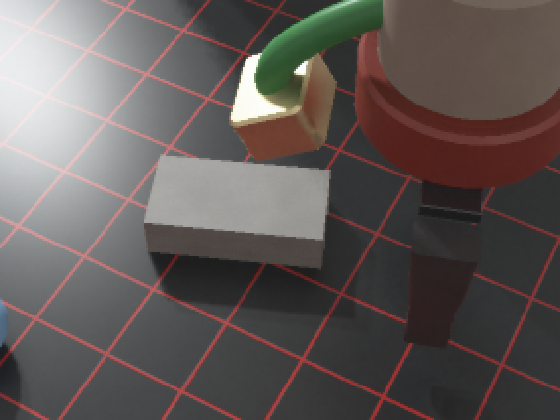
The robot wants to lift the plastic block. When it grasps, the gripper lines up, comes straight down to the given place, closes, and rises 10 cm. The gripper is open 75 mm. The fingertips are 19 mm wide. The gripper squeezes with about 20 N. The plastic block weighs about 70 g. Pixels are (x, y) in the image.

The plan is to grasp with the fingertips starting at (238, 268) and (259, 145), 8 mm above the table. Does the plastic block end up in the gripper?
Yes
